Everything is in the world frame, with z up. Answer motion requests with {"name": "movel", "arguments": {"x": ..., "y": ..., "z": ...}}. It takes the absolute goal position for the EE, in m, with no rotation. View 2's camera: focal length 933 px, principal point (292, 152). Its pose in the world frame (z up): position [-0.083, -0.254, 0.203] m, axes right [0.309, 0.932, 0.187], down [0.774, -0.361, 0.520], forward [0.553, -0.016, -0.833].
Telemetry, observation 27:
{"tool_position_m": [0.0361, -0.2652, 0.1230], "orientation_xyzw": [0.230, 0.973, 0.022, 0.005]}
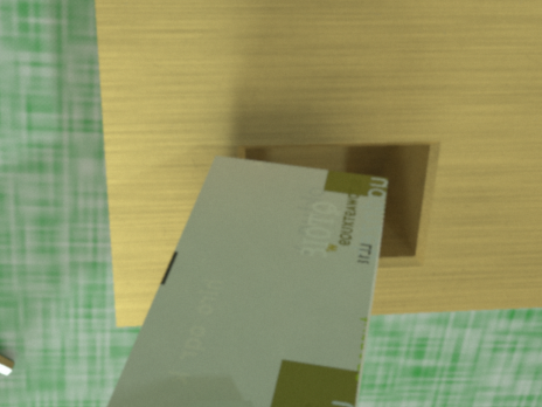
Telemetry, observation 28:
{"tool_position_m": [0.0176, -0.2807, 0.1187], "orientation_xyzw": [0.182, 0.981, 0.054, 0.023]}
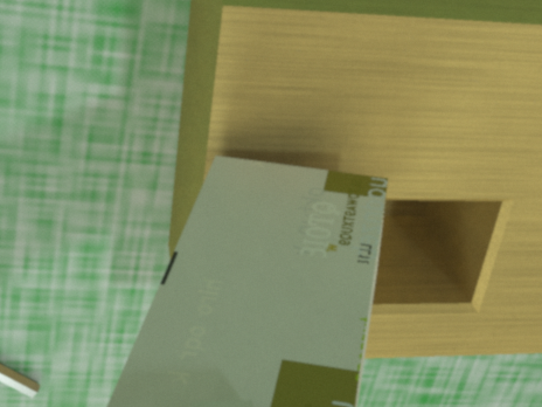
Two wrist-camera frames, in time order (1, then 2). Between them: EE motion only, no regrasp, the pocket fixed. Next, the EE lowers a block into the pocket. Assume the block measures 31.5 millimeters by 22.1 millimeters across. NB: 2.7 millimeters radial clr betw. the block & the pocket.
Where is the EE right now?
[0.0176, -0.2807, 0.1187]
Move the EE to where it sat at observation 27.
{"name": "movel", "arguments": {"x": 0.0361, "y": -0.2652, "z": 0.1230}}
